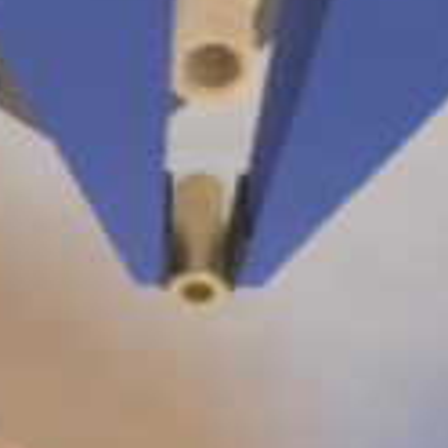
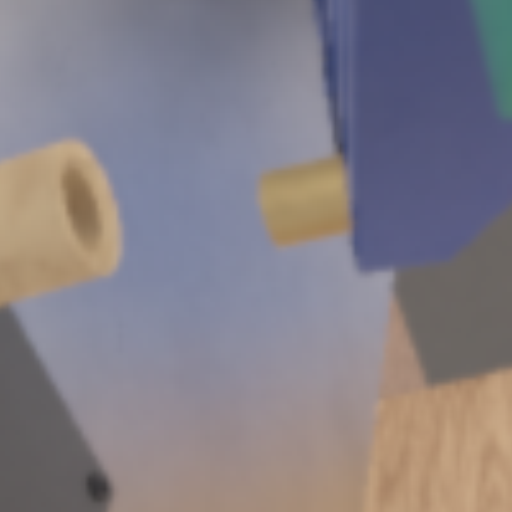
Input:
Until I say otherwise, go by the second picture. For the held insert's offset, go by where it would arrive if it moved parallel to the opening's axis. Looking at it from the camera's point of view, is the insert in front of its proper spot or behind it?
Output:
behind
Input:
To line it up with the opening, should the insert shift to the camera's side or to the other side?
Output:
the camera's side
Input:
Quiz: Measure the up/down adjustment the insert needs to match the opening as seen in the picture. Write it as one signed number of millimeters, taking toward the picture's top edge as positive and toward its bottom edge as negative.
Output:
+6.4 mm
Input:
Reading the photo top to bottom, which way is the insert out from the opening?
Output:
Toward the bottom
